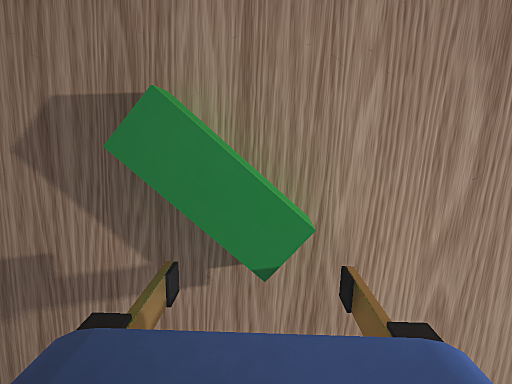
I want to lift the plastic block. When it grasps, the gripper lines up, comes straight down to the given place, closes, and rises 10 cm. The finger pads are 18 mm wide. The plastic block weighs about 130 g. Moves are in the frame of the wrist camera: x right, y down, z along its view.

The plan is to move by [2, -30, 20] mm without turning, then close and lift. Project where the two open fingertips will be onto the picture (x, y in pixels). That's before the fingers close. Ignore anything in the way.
[191, 218] and [334, 221]

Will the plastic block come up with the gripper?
No

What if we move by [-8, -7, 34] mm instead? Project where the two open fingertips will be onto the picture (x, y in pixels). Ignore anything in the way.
[181, 250] and [313, 254]

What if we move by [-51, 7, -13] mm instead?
[71, 298] and [245, 303]
